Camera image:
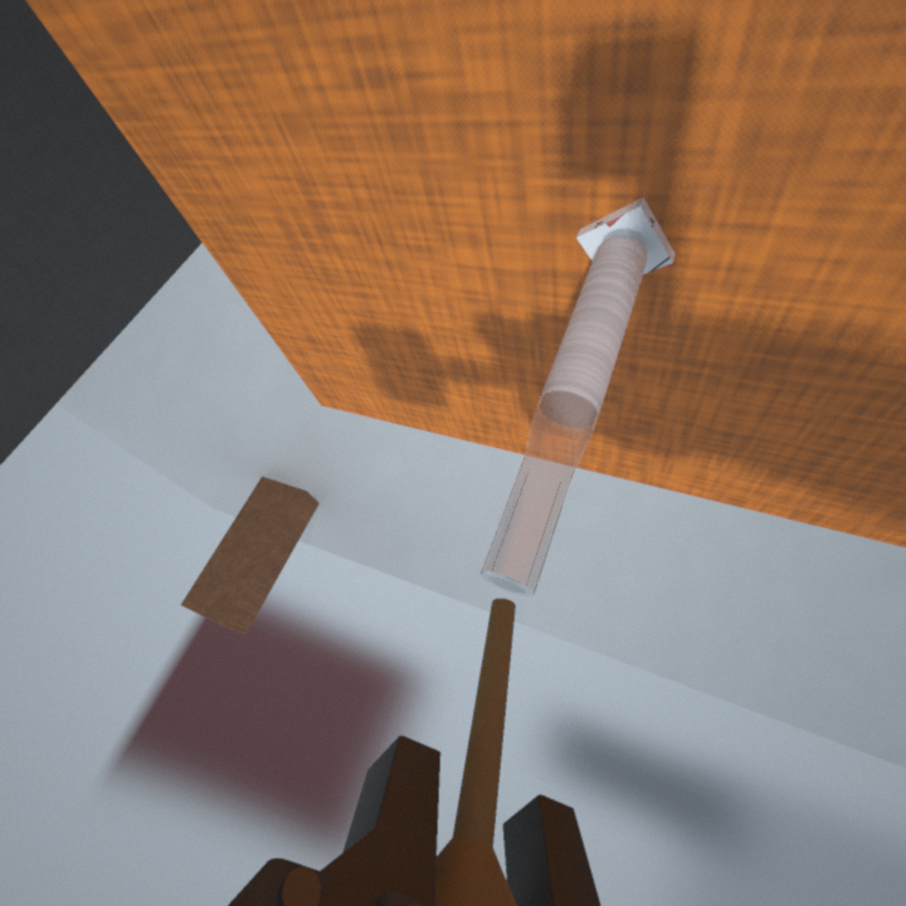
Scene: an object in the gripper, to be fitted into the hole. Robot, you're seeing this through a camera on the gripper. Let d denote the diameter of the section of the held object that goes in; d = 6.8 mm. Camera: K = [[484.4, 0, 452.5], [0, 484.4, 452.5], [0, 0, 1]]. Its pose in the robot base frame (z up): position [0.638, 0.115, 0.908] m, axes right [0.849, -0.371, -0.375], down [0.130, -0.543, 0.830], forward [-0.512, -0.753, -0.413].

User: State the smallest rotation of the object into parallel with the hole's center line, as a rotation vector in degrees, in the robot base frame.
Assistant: [13, -17, 0]

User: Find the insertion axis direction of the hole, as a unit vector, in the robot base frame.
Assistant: [0.00, 0.00, -1.00]

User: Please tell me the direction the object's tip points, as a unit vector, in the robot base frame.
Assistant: [-0.29, -0.23, -0.93]

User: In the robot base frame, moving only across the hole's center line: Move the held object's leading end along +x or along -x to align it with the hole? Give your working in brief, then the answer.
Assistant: Move right ≈ -0.8 mm, along [0.93, -0.37, 0.00]
Move to the far side ≈ 1.9 mm, along [-0.37, -0.93, 0.00]
x: -0.8 × 0.93 + 1.9 × -0.37 = -1.4 mm
Final answer: -x

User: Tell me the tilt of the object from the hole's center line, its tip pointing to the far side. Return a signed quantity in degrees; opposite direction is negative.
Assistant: 19

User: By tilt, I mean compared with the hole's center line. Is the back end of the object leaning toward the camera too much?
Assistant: Yes

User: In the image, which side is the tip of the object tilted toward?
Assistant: Left

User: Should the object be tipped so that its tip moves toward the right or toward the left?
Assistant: Its tip should move toward the right.
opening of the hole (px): (506, 585)
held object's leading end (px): (503, 604)
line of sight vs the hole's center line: 77°
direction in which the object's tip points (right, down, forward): [0.19, -0.69, 0.70]
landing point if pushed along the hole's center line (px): (510, 584)
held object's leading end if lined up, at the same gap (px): (499, 604)
